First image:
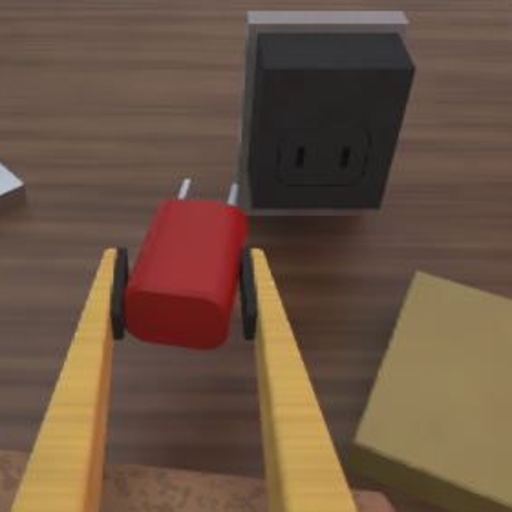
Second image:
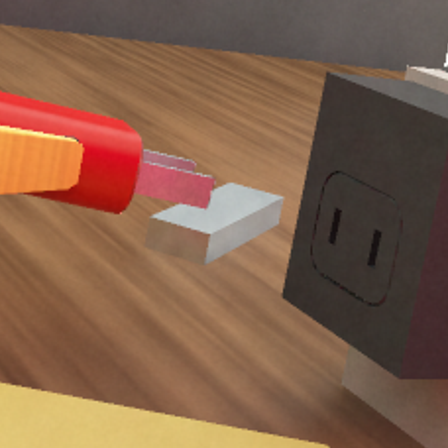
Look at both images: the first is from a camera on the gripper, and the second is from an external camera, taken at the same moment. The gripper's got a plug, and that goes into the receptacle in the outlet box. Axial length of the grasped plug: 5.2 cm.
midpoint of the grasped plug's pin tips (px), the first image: (211, 191)
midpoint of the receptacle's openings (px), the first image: (322, 157)
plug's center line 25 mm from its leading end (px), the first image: (195, 245)
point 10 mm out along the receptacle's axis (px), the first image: (328, 178)
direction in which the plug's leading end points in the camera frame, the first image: [0.18, -0.60, 0.78]
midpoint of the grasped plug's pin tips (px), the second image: (201, 184)
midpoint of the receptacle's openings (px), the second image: (354, 237)
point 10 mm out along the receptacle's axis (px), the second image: (308, 234)
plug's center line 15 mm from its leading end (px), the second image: (132, 169)
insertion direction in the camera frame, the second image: [0.91, 0.10, 0.41]
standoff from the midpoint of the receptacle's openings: 15 mm
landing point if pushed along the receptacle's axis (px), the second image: (265, 189)
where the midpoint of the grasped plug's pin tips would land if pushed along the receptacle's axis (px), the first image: (209, 158)

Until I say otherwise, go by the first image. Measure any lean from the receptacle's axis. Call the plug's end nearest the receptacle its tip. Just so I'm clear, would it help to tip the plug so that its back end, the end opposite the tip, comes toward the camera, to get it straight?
No

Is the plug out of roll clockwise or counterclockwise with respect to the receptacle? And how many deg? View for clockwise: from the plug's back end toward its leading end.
0 deg

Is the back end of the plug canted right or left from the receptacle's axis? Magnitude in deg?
9 deg left

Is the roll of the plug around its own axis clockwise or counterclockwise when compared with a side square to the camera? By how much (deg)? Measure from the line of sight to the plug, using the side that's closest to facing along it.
12 deg counterclockwise
